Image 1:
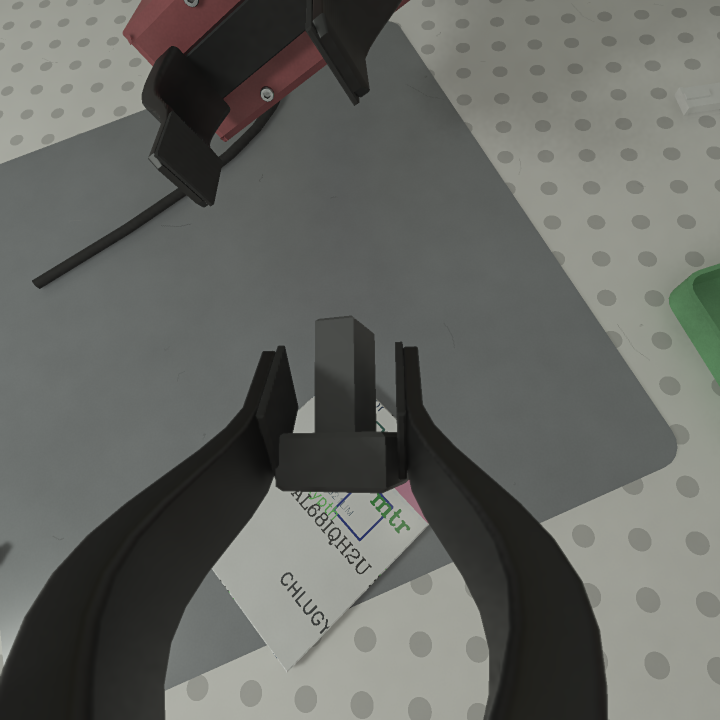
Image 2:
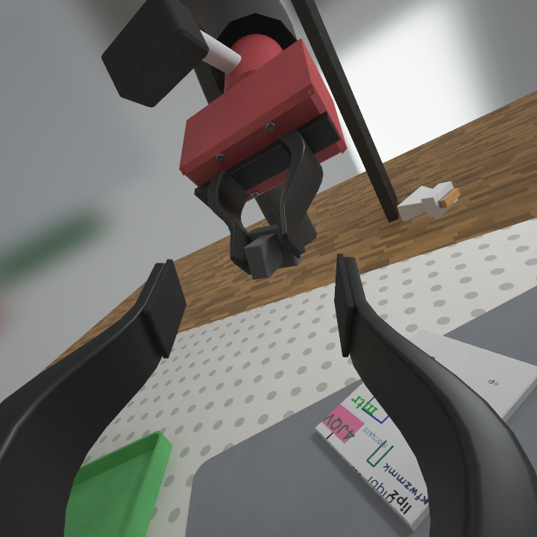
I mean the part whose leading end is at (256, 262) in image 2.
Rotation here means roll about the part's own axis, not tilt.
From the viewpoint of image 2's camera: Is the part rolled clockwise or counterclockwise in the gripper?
clockwise
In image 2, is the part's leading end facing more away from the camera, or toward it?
toward
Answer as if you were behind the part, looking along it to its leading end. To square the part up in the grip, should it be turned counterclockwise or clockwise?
clockwise
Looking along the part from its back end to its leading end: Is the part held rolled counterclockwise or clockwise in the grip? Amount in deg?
13° counterclockwise
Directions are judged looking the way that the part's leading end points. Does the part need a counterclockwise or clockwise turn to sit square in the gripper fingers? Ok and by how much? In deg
13° clockwise
